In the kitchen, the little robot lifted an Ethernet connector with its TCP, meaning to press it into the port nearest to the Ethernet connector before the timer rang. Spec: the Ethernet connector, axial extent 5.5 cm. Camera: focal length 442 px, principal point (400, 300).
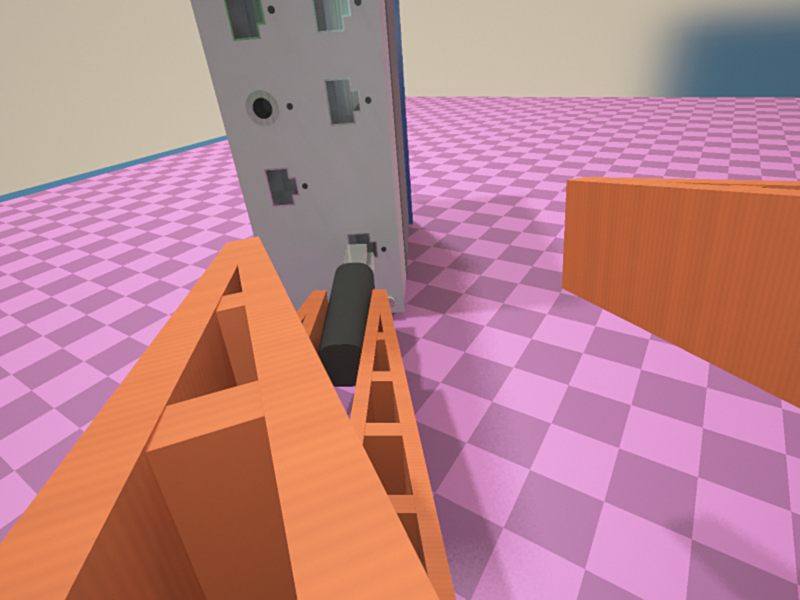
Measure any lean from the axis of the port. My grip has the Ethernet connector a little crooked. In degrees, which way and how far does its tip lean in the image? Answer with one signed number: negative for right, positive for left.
3°
